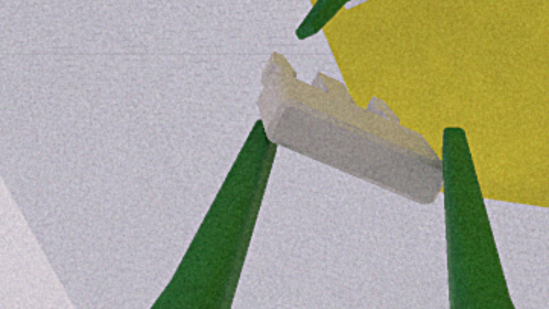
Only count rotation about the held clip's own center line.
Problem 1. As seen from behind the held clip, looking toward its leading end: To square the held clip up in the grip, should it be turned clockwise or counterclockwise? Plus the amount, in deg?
26.3° counterclockwise
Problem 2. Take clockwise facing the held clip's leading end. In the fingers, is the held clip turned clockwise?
no
